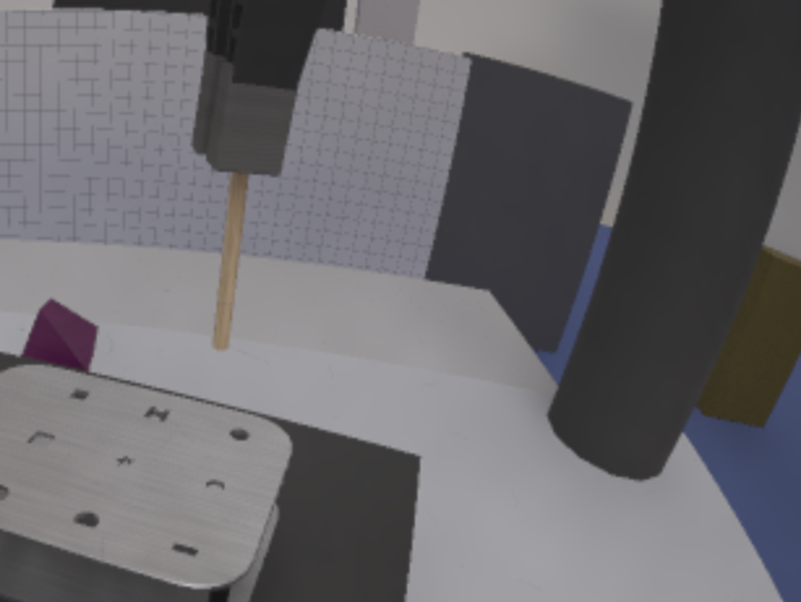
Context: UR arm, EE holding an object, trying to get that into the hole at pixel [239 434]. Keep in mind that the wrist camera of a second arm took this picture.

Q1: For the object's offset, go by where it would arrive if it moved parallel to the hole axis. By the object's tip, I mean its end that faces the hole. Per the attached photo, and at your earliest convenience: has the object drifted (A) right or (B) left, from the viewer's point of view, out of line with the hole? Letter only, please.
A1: B

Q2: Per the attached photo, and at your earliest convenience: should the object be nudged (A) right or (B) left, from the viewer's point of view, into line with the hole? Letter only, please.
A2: A

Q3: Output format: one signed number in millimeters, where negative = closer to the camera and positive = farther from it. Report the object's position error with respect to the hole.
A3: -3.3

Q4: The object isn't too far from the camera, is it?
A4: No, it isn't.

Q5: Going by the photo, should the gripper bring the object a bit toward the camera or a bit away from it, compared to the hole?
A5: A bit away from the camera, 3.3 mm.
